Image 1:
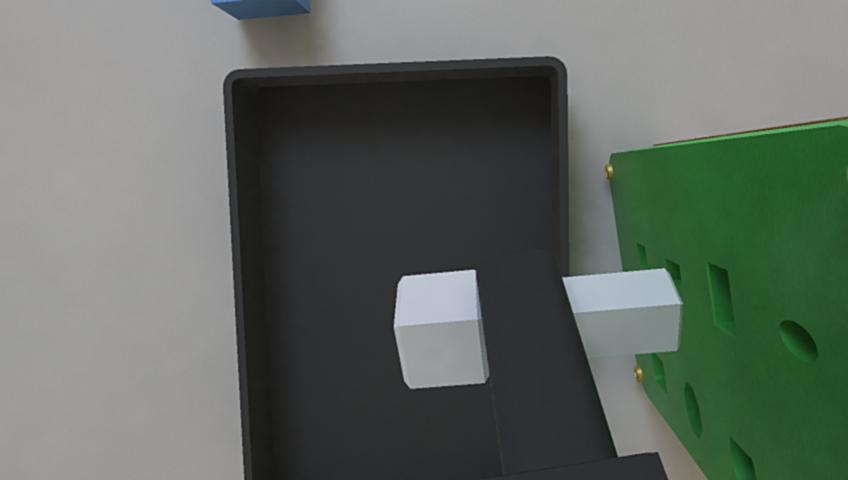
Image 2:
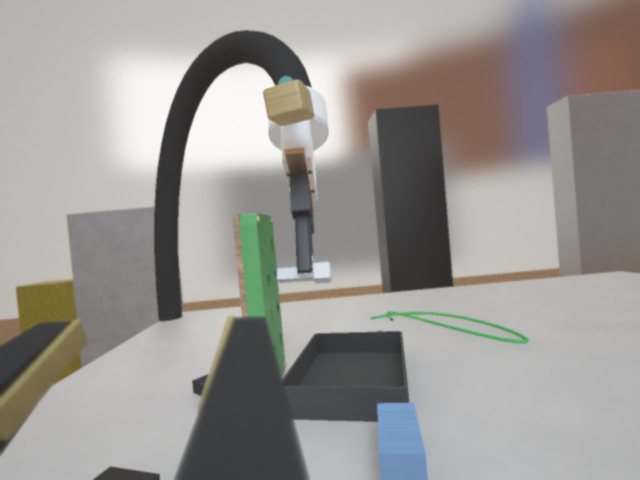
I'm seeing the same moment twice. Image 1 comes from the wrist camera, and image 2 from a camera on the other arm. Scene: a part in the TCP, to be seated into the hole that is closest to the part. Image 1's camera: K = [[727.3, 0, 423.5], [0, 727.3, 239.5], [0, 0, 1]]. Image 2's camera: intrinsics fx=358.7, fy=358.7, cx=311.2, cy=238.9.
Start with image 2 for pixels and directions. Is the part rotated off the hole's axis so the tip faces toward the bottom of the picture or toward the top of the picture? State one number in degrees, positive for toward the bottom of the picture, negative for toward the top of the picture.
-1
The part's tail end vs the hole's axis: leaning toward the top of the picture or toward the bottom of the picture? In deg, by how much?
down, 1°
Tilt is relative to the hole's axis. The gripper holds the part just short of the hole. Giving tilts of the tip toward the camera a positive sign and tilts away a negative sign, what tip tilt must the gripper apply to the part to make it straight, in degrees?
+4°
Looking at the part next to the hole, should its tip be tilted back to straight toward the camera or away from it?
Its tip should be tilted back toward the camera.
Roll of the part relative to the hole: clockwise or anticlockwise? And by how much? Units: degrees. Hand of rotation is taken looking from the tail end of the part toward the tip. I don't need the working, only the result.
clockwise, 27°
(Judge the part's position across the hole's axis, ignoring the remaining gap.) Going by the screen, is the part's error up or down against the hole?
The error is up on the screen.
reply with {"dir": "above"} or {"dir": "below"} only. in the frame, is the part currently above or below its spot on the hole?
{"dir": "above"}
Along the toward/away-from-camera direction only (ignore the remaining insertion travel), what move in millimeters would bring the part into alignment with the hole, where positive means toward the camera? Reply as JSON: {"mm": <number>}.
{"mm": -0.9}
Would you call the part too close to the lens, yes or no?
Yes
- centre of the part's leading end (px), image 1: [674, 308]
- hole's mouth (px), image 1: [720, 298]
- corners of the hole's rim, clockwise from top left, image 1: [706, 262], [727, 271], [735, 337], [714, 323]
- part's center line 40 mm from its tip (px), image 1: [446, 328]
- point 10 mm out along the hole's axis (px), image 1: [663, 306]
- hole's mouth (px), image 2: [268, 281]
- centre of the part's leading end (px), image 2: [278, 275]
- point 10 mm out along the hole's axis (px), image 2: [279, 280]
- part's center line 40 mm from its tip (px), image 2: [321, 272]
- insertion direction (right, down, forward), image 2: [-0.99, 0.09, 0.08]
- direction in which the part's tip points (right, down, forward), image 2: [-0.99, 0.08, 0.14]
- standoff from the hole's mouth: 9.2 mm
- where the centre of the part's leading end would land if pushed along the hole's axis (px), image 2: [268, 276]
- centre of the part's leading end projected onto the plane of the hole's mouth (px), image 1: [728, 300]
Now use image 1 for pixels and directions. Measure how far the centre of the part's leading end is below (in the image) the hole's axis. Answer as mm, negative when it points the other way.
0.6
